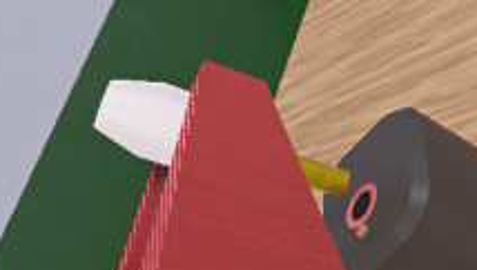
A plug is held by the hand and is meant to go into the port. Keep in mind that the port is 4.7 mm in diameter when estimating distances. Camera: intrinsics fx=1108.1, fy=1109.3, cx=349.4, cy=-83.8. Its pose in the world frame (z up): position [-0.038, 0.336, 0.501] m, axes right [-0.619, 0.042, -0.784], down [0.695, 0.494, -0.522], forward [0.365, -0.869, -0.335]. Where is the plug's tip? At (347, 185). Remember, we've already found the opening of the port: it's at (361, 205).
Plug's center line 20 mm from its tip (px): (224, 143)
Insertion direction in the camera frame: [0.78, 0.52, 0.33]
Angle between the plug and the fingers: 90 degrees
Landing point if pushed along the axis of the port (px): (357, 190)
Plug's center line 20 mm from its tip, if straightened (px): (238, 124)
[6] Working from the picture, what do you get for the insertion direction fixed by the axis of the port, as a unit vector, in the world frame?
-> [0.00, 0.00, -1.00]
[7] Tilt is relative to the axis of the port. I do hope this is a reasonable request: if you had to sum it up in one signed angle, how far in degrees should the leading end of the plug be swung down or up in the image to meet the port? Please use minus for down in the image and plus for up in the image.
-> -10°
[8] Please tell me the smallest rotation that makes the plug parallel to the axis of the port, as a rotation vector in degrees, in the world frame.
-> [0, -13, 0]
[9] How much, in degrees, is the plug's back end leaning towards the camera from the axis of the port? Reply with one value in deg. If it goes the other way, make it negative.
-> -8
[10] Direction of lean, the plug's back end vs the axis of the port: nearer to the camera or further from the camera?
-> Further
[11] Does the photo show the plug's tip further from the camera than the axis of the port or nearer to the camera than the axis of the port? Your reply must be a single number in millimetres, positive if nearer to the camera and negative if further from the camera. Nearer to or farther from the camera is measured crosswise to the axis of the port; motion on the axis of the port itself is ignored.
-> -3
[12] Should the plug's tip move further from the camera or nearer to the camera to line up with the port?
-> Nearer
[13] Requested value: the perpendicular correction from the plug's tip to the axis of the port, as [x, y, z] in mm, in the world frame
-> [-0.7, 3.6, 0.0]
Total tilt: 13 degrees
